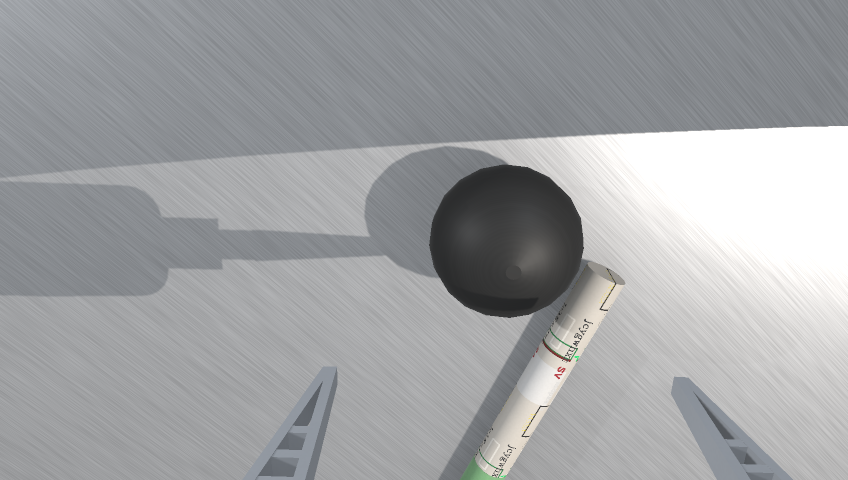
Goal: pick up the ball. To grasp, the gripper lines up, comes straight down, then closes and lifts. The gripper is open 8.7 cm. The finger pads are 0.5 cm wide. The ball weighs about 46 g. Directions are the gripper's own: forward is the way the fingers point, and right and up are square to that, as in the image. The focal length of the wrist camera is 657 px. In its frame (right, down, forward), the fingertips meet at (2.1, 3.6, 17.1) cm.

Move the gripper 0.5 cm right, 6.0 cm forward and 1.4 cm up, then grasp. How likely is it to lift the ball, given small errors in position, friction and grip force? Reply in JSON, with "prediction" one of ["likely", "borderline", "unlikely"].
{"prediction": "borderline"}

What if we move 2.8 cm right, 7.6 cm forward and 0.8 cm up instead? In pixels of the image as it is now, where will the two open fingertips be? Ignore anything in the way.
(443, 243) and (683, 250)

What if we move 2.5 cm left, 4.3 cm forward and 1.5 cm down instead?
(281, 341) and (544, 348)

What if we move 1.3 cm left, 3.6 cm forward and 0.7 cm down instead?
(314, 331) and (590, 339)

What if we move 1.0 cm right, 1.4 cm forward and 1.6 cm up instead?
(379, 296) and (702, 305)
